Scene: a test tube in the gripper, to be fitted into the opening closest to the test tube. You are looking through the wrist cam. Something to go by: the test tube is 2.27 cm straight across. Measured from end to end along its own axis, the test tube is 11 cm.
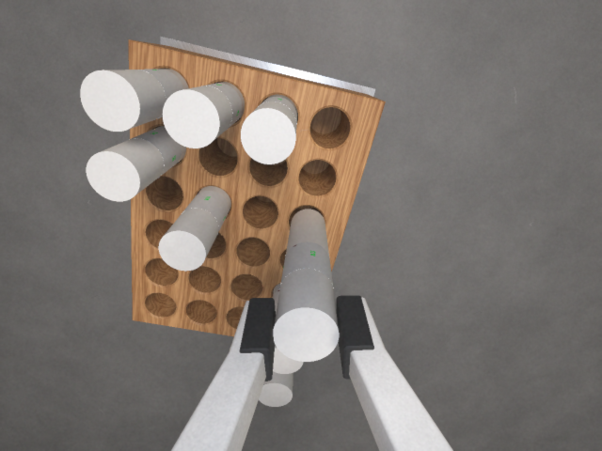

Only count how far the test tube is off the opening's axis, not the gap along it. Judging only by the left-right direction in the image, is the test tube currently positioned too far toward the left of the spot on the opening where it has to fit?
No

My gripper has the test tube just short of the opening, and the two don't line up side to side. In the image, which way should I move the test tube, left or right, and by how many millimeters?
Left, 1.0 mm

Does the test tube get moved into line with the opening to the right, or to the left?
left

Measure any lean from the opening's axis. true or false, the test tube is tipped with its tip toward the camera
false
